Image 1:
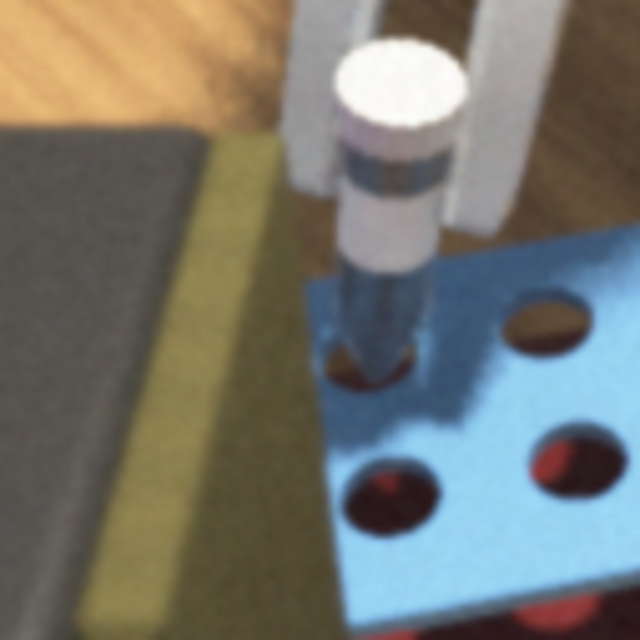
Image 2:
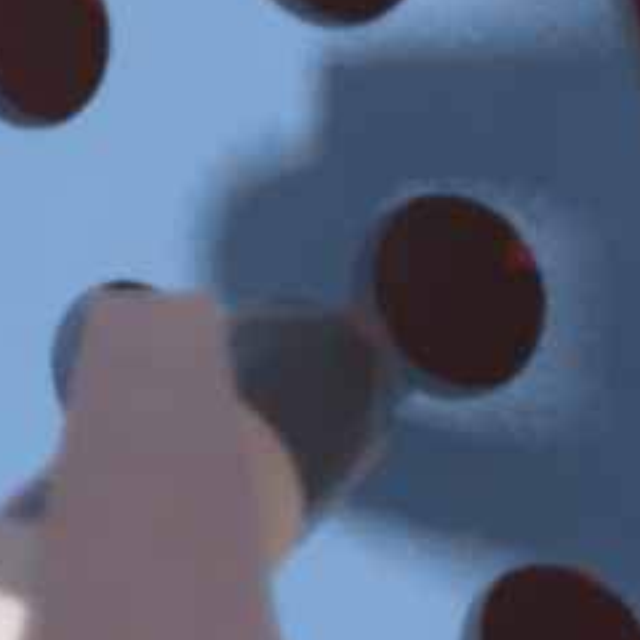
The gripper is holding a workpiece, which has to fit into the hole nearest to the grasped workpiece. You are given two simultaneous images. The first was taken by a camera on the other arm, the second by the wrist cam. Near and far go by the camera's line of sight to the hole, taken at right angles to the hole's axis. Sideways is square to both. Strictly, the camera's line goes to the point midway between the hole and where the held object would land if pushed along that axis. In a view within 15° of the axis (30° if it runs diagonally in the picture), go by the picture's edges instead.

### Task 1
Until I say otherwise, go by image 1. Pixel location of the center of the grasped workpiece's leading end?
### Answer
(375, 373)

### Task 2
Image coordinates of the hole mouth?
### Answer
(368, 354)

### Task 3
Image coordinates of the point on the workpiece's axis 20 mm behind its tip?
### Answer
(386, 252)

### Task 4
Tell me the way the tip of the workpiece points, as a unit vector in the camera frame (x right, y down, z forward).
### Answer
[-0.15, 0.81, 0.57]

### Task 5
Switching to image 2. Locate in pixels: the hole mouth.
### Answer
(446, 297)

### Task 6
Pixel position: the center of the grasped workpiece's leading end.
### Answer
(365, 328)

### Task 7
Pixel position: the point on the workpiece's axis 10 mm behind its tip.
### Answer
(295, 394)

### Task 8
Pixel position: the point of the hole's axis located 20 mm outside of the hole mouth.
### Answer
(280, 379)

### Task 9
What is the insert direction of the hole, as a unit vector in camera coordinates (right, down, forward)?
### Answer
[0.53, -0.23, 0.82]

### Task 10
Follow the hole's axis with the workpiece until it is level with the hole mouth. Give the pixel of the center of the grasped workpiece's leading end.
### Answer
(378, 322)

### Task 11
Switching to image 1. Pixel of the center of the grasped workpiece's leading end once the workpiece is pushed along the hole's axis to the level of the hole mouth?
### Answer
(376, 382)

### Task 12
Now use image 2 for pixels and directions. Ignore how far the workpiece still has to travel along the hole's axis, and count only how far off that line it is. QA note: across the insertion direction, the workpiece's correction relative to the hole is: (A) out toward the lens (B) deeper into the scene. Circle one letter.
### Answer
A

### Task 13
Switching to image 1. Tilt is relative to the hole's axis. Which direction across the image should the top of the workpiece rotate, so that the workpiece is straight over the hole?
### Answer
Left

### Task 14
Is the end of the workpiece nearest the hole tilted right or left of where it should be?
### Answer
left

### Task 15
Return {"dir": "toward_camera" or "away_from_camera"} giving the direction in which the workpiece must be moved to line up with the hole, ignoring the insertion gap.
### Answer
{"dir": "away_from_camera"}

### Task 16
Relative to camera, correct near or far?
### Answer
Far

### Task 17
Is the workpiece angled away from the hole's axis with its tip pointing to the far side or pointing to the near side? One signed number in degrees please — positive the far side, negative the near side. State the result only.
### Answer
-1
